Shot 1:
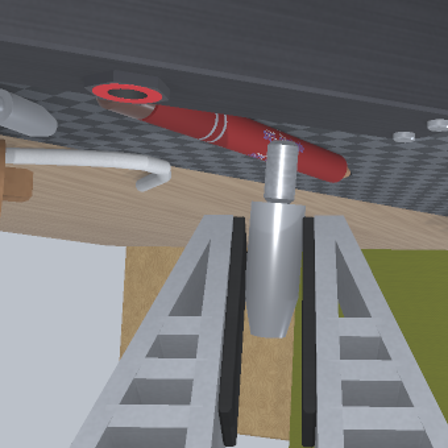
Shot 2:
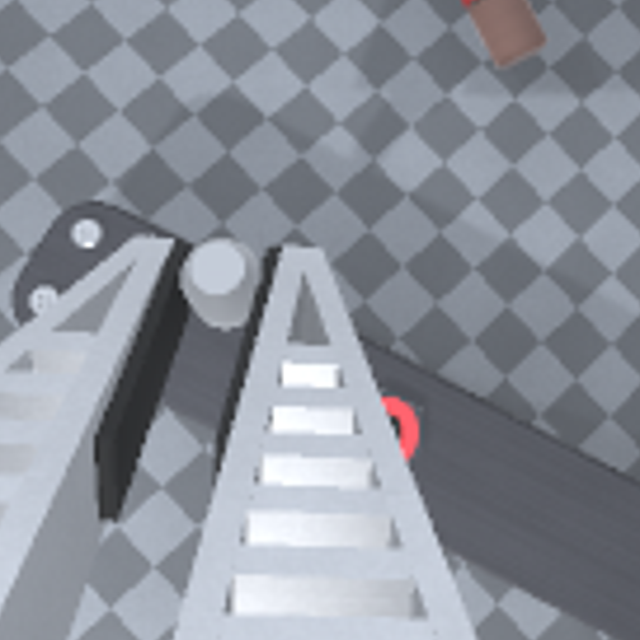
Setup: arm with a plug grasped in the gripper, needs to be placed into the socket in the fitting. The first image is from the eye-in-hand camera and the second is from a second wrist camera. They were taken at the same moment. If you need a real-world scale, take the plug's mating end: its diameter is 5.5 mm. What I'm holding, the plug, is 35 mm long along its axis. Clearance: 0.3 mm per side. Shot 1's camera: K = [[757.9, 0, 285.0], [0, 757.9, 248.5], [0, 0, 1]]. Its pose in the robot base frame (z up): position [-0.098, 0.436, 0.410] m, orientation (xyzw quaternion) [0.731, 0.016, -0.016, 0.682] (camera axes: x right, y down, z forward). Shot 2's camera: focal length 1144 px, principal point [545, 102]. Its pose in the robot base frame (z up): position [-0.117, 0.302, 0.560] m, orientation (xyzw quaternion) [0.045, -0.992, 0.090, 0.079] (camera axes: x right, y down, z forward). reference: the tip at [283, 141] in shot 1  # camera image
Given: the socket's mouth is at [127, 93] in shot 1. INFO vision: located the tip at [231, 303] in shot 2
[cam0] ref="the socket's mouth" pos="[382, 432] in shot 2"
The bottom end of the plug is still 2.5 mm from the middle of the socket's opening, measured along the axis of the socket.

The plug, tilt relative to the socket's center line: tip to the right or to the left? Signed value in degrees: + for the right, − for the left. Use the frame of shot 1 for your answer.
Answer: 1
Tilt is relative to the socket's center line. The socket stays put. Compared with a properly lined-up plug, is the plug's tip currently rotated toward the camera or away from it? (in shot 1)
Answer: The tip is rotated 7° toward the camera.
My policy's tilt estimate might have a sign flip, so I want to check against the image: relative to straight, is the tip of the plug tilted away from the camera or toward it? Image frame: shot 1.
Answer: The tip is tilted toward the camera.
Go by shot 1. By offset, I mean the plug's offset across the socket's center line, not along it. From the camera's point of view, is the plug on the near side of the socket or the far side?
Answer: The far side.
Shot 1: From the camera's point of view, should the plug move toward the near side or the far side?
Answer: Toward the near side.
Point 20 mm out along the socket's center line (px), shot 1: [119, 222]
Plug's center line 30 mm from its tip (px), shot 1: [270, 309]
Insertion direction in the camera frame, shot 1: [0.05, -1.00, 0.07]
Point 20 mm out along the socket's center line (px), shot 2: [386, 449]
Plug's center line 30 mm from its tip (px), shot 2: [219, 273]
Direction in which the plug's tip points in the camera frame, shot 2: [-0.21, 0.29, 0.94]
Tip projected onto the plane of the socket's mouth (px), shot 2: [233, 303]
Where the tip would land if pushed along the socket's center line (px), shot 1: [284, 127]
